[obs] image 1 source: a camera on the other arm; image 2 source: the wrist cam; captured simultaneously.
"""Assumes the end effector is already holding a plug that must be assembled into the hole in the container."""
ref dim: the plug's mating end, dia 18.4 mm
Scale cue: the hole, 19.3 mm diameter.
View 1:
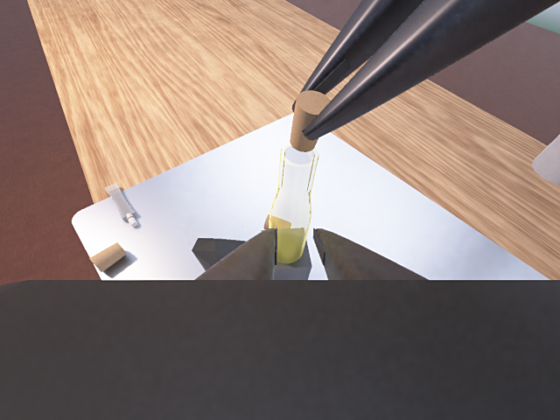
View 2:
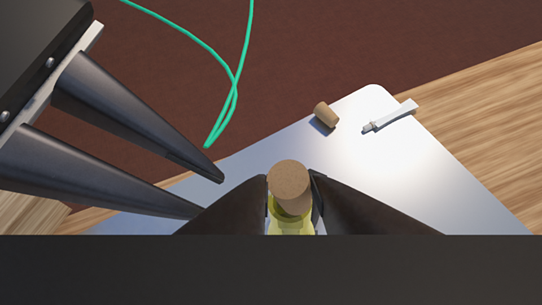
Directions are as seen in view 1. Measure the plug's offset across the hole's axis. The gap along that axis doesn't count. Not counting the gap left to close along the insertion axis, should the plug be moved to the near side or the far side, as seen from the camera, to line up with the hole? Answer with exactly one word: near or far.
near
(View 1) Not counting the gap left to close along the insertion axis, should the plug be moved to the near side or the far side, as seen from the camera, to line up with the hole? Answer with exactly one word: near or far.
near
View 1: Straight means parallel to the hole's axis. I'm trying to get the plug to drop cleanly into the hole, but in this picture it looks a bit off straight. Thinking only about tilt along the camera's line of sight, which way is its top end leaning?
Toward the camera
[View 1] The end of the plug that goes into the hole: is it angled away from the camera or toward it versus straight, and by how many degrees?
Away from the camera, 6°
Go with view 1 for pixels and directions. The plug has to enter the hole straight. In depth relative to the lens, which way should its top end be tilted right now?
Away from the lens
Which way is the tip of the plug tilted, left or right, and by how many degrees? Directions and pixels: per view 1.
Left, 6 degrees
